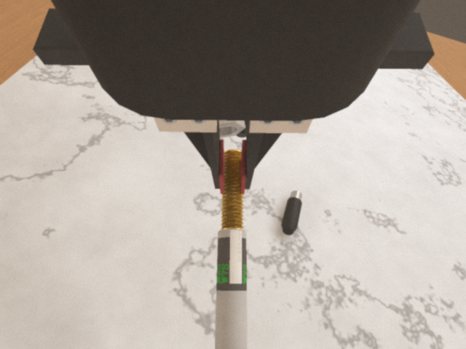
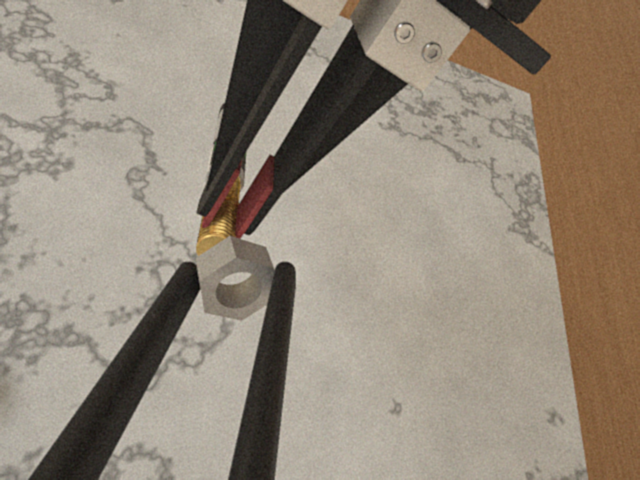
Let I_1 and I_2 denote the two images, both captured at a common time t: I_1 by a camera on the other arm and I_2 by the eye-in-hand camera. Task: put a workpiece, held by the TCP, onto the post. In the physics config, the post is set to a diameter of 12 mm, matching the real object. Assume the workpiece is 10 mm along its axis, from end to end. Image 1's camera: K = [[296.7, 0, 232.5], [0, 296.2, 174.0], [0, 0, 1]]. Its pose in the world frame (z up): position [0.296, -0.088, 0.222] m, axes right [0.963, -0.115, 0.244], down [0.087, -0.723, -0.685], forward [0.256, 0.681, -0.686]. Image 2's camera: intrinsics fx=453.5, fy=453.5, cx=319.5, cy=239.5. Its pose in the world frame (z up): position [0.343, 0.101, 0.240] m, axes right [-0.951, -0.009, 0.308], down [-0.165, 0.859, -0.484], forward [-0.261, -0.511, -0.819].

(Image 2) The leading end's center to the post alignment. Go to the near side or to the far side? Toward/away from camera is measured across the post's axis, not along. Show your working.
Image 2: leading end at (233, 267), post at (215, 250)
Image 1: leading end at (225, 131), post at (233, 153)
Let g be the gap along the axis, d the offset away from image 2's camera, and s the offset to the right in image 2
s ≈ 5.6 mm
In image 2 it looks 4.1 mm out along the axis: 0.61 g + 0.79 d - 0.03 s = 4.1
In image 1 it looks 12.2 mm out along the axis: 0.91 g - 0.39 d + 0.14 s = 12.2
Solving: g = 11.2 mm, d = -3.2 mm
Answer: far side
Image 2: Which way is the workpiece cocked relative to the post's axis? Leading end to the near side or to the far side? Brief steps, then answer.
Leading end at (233, 267)
10 mm back along its center line: (239, 290)
If it were straight, that would be at (231, 291)
The difference has a component of 1.3 px to the near side
At about 2.83 px/mm, that's 1.3 / 2.83 = 0.5 mm
Its rear end leans asin(0.5 / 10) = 3° that way, so its leading end points to the far side
Answer: far side
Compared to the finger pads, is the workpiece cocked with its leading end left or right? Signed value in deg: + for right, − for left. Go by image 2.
-18
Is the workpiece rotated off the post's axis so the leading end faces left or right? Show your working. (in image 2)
Leading end at (233, 267)
10 mm back along its center line: (239, 290)
If it were straight, that would be at (231, 291)
The difference has a component of 7.8 px right
At about 3.84 px/mm, that's 7.8 / 3.84 = 2.0 mm
Its rear end leans asin(2.0 / 10) = 12° that way, so its leading end points left
Answer: left
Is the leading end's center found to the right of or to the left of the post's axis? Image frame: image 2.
right
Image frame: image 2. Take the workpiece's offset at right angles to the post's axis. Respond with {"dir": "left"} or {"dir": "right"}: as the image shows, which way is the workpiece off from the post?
{"dir": "right"}
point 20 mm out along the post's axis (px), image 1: (233, 122)
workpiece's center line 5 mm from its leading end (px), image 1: (224, 122)
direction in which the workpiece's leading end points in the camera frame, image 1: [0.16, 0.96, -0.23]
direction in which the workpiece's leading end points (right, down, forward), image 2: [-0.31, -0.56, 0.77]
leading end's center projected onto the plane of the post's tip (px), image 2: (235, 243)
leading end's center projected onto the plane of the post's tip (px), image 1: (225, 149)
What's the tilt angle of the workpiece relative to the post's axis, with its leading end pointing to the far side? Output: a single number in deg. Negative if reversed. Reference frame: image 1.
7
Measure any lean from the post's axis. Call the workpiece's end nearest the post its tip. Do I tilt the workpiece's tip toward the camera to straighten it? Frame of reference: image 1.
Yes.
